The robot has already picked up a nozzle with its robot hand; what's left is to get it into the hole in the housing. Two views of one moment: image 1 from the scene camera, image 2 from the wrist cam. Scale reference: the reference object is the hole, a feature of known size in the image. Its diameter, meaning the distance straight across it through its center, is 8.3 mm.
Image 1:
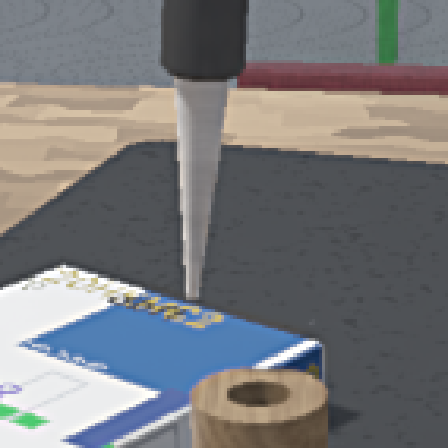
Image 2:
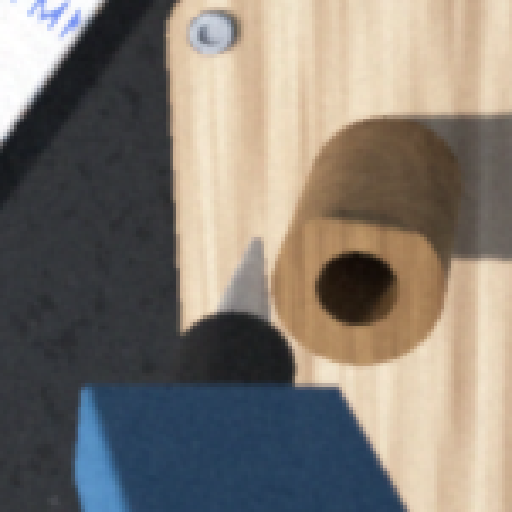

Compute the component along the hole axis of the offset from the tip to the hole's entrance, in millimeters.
10
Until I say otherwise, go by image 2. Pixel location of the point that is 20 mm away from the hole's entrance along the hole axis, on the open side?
(336, 364)
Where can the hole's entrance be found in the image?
(357, 289)
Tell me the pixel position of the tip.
(256, 243)
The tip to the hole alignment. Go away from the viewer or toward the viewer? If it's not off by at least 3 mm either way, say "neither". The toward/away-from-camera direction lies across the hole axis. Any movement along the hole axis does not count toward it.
away
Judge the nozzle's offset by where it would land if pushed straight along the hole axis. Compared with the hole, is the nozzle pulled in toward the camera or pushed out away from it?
Pulled in
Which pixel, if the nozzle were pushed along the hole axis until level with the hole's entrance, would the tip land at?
(270, 210)
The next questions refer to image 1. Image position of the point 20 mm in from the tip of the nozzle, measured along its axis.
(199, 147)
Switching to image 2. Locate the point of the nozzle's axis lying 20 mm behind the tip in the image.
(242, 320)
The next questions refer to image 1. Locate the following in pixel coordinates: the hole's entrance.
(258, 393)
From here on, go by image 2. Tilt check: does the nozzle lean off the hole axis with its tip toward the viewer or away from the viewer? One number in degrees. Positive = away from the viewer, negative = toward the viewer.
1
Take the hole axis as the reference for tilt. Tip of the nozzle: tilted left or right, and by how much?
Left by 4°
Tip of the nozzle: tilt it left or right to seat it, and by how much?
Right by 4°
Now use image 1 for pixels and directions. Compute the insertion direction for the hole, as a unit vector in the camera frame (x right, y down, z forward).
[-0.01, 0.91, 0.42]
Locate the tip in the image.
(192, 296)
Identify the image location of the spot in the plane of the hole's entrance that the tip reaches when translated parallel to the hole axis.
(195, 367)
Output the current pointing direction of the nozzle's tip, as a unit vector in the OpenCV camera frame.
[-0.08, 0.90, 0.42]
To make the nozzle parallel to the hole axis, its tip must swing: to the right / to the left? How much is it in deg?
4 degrees right
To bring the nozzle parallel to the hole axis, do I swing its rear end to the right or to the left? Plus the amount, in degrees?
4 degrees left
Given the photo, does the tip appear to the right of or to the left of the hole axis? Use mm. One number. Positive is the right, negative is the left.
-8
